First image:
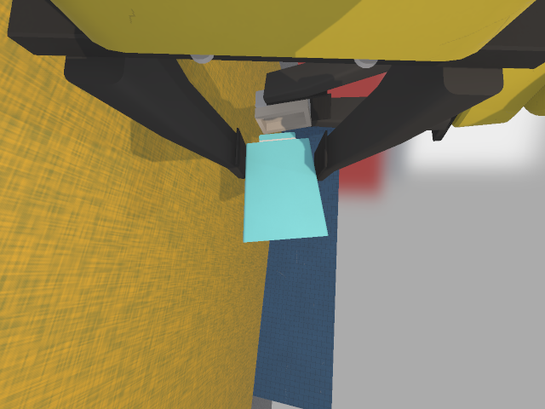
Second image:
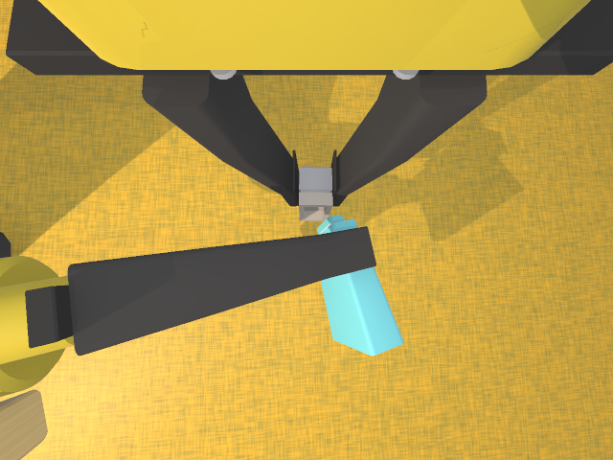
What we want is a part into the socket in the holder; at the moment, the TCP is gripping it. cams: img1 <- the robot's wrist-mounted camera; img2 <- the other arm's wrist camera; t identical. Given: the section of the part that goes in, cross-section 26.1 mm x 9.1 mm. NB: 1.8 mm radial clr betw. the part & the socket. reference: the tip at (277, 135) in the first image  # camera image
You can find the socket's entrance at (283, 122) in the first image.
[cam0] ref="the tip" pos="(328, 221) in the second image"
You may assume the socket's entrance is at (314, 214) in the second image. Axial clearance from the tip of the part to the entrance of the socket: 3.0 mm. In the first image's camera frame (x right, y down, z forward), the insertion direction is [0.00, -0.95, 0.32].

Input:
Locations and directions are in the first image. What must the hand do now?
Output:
Tilt the part's rear end 4° left and 14° towards the camera, pivoting on its tip. Turn it 13° counterclockwise, as seen from its rear end. Move the part 4.9 mm right and 11.3 mm towards the camera. Then push it straight in.
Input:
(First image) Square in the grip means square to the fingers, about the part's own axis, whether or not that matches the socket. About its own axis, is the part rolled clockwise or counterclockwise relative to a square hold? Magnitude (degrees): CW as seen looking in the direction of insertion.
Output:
2° counterclockwise
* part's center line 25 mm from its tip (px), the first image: (279, 168)
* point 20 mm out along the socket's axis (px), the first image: (284, 147)
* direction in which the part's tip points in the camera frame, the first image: [-0.08, -0.99, 0.07]
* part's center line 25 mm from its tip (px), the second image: (339, 258)
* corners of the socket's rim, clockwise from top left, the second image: (304, 206), (326, 207), (322, 220), (303, 219)
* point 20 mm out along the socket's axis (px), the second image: (314, 245)
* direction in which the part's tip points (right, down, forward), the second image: [-0.26, -0.94, 0.21]
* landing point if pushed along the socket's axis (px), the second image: (328, 217)
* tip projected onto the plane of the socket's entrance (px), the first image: (277, 132)
